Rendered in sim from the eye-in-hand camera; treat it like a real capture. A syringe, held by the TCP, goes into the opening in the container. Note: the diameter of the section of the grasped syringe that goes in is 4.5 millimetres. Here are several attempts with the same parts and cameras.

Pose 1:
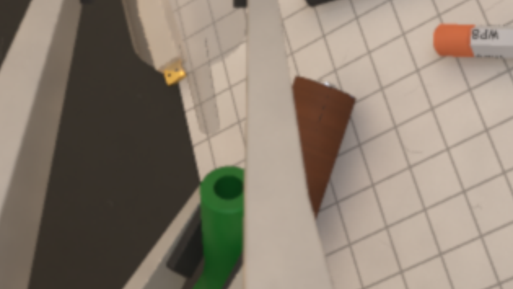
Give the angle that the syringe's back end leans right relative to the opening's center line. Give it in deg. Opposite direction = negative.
-5.7

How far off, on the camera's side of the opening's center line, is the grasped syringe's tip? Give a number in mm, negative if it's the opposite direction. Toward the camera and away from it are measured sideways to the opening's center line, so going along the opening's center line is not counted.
-0.4
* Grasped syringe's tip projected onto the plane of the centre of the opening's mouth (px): (213, 186)
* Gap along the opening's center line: 15.5 mm

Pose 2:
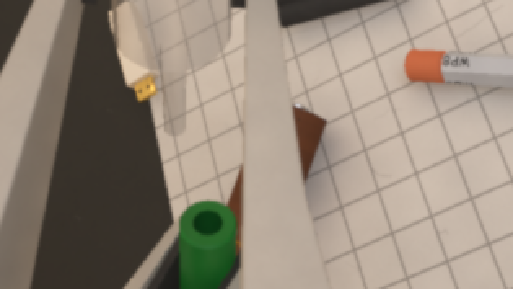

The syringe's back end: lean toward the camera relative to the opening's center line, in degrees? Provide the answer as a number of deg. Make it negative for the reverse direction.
0.0

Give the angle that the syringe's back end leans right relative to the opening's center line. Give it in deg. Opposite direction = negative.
0.0

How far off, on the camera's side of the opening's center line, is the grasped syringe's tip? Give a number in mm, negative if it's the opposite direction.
-2.7
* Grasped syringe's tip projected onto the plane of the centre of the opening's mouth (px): (177, 211)
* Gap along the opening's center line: 22.0 mm

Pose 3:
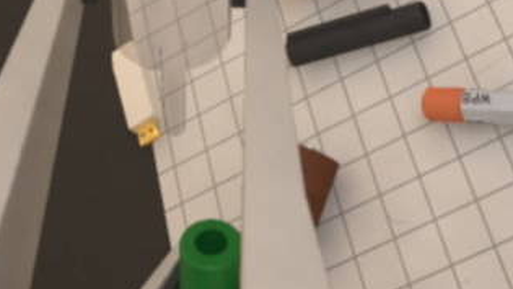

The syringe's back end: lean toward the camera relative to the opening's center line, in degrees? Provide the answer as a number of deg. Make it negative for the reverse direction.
4.2

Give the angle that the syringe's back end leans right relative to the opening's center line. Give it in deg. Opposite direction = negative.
-0.3

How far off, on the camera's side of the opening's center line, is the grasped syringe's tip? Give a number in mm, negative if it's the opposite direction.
-14.3
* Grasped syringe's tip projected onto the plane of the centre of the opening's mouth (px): (175, 178)
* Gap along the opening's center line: 11.9 mm

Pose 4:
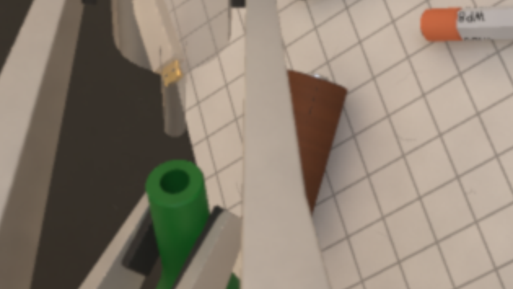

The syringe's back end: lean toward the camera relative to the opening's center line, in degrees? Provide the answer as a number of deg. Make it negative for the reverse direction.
1.5

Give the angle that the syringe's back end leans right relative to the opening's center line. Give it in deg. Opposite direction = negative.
6.3

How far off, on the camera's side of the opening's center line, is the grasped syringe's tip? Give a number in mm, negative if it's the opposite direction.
-0.7
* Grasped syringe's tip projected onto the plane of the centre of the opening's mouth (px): (183, 176)
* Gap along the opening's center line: 12.3 mm

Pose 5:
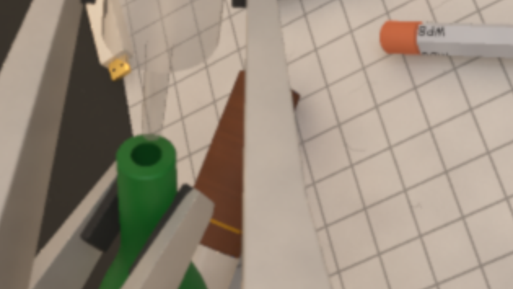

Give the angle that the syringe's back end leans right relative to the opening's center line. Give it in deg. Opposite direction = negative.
5.2

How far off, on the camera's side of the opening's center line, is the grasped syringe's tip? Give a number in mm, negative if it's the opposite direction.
0.1
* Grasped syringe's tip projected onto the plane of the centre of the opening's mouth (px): (152, 154)
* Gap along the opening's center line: 5.4 mm
